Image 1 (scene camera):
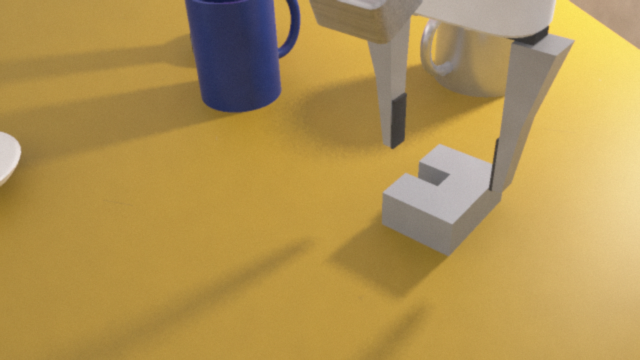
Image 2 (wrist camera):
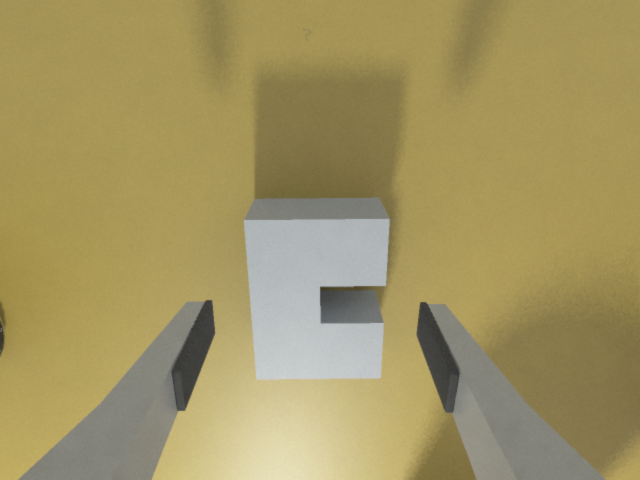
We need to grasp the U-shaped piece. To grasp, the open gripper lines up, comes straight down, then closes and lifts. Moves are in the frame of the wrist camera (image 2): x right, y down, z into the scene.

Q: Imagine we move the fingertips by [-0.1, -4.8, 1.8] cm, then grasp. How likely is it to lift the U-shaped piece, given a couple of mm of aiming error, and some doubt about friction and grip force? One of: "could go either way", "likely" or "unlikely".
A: unlikely

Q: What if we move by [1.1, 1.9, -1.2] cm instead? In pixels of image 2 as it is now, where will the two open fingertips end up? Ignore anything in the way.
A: [236, 380] and [457, 382]

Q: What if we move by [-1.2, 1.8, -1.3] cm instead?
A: [167, 376] and [389, 378]
